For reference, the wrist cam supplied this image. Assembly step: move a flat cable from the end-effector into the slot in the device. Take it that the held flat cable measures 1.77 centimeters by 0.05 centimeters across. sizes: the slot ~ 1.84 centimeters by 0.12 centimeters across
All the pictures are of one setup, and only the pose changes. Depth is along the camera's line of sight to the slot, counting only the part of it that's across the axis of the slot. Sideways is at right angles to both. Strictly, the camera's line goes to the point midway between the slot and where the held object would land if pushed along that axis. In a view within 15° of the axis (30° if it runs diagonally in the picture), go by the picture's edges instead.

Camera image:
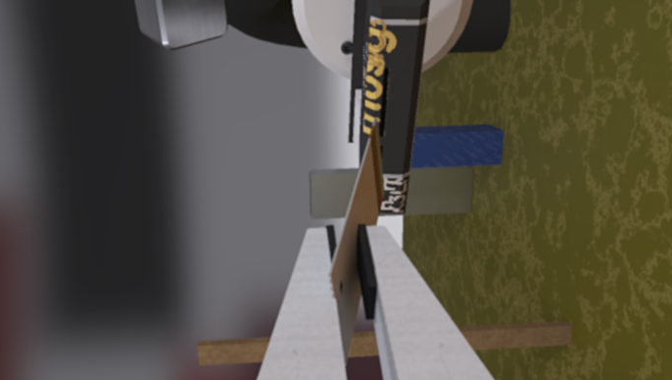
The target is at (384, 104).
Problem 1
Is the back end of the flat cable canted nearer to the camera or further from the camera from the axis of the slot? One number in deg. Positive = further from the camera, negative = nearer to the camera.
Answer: -4
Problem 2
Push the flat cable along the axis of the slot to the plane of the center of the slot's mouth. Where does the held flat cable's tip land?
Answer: (377, 104)

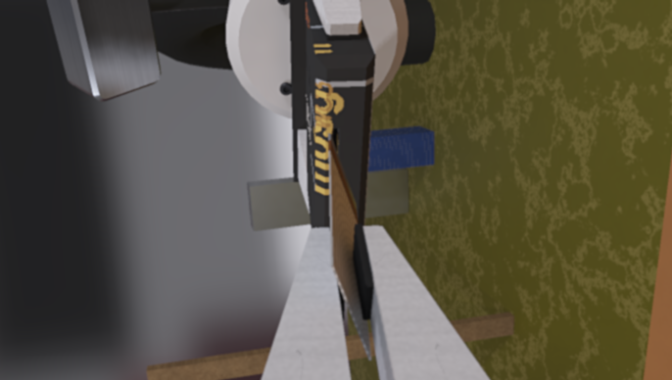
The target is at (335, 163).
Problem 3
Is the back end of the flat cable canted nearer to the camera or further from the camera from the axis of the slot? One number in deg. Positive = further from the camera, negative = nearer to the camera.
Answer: -9
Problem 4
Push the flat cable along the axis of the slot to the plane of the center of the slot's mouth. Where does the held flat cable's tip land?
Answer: (337, 142)

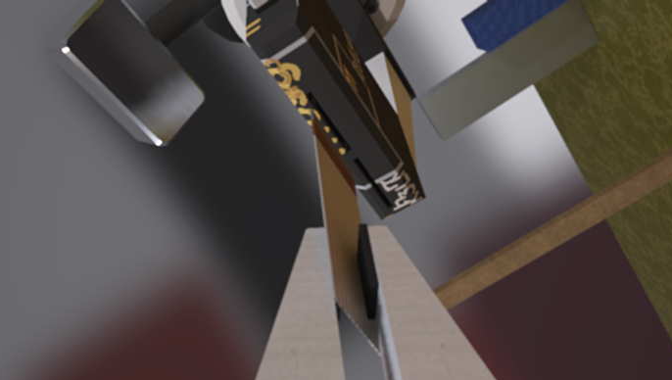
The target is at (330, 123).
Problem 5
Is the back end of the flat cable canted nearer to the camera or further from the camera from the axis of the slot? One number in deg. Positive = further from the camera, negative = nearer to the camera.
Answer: -1
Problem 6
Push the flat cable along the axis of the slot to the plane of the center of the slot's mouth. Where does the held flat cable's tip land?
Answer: (327, 115)

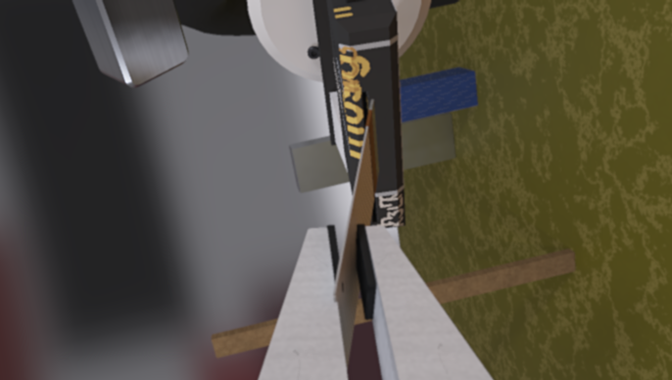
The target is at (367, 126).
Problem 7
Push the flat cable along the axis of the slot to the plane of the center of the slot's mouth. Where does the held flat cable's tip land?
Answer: (365, 98)

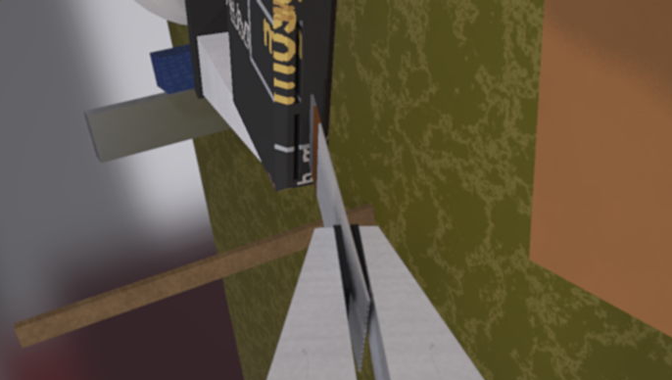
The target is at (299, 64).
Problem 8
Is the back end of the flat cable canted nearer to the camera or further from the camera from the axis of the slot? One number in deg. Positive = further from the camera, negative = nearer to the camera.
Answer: -5
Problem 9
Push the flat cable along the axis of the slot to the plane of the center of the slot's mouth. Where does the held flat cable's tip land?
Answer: (301, 114)

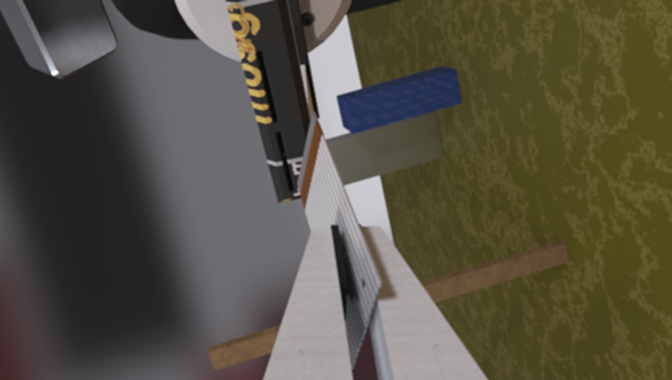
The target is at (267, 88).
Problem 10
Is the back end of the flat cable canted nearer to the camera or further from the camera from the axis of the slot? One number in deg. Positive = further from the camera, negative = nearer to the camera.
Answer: -1
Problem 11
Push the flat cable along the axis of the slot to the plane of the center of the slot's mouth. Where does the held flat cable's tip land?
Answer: (297, 105)

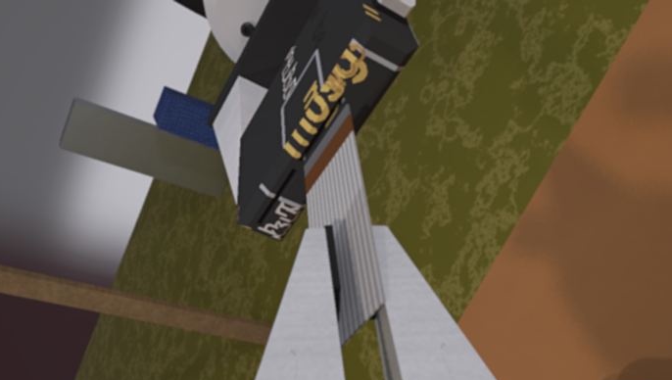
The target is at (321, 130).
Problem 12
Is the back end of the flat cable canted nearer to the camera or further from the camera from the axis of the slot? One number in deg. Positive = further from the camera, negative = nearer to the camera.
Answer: 2
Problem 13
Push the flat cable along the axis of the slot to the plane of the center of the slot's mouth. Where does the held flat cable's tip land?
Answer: (323, 119)

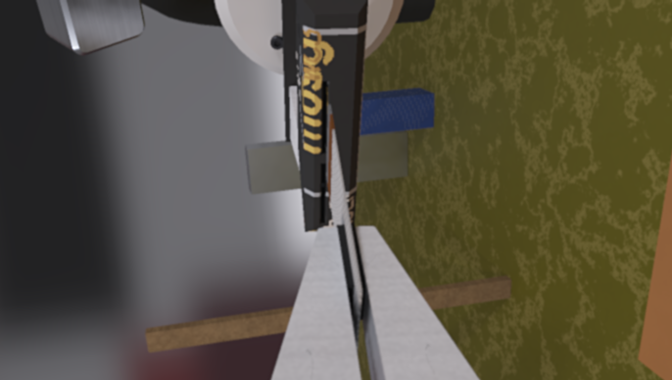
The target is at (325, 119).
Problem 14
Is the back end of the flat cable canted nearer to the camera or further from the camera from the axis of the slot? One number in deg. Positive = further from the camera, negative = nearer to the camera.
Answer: 0
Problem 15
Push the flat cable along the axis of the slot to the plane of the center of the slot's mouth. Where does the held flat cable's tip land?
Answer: (325, 119)
